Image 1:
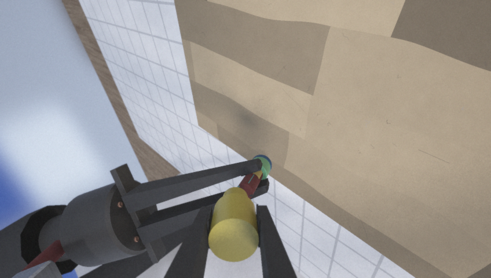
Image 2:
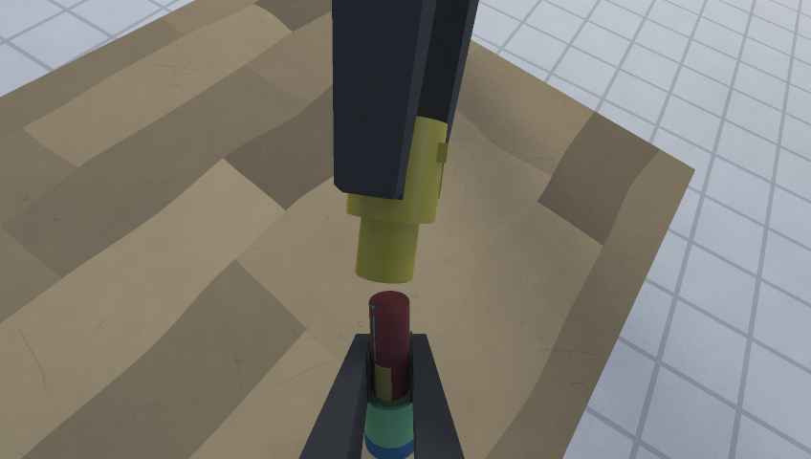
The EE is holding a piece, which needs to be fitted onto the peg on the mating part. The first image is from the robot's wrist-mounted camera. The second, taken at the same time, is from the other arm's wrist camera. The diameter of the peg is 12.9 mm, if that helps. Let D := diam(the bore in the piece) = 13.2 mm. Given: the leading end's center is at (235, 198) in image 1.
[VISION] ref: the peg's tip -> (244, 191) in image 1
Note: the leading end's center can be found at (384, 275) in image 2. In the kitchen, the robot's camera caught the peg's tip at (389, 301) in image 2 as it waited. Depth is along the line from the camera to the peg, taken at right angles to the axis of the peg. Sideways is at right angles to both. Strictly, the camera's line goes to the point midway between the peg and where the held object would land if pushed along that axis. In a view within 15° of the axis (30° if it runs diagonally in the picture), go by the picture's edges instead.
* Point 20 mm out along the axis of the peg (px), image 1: (236, 205)
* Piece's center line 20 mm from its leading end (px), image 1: (234, 214)
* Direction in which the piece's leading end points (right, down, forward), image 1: [-0.02, -0.26, 0.97]
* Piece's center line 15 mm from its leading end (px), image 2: (389, 225)
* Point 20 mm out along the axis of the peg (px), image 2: (388, 244)
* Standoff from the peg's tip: 11 mm
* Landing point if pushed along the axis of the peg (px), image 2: (384, 307)
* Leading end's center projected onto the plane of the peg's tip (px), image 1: (240, 191)

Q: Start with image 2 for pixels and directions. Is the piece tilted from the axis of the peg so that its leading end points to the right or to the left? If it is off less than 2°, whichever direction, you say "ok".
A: Left

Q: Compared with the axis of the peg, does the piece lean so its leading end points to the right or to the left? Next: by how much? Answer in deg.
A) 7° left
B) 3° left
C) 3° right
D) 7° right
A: A

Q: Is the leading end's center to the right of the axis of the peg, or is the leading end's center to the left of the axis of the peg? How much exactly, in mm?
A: Left, 1 mm

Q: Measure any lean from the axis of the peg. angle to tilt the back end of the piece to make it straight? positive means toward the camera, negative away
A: +15°

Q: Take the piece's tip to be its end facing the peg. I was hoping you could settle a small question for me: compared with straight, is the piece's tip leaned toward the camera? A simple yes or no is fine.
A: Yes

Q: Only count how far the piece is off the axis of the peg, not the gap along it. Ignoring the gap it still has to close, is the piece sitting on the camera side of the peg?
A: Yes

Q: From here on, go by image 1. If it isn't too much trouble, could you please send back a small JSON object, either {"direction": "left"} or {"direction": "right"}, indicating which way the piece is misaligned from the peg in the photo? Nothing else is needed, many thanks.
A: {"direction": "left"}
